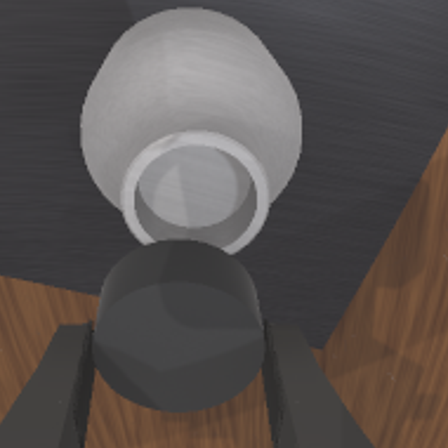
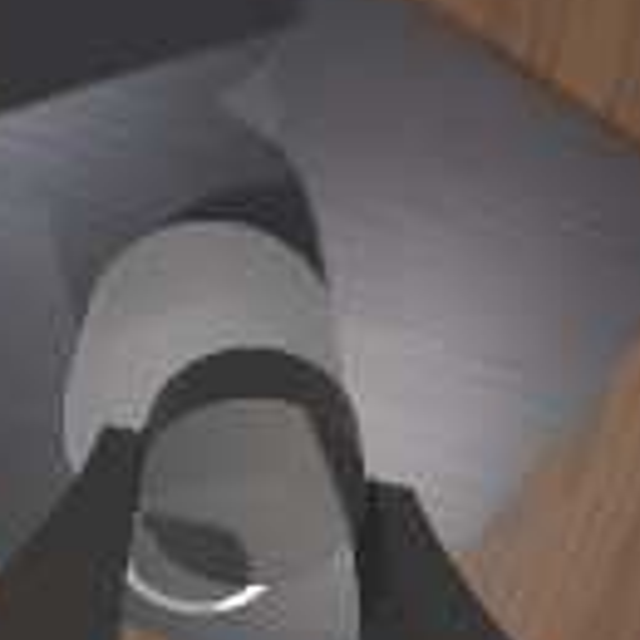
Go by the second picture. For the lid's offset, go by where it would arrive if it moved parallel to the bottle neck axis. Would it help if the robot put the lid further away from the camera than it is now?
Yes

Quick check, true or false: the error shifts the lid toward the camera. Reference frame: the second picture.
True

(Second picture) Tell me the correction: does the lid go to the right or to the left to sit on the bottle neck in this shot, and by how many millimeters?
To the left, 7 millimeters
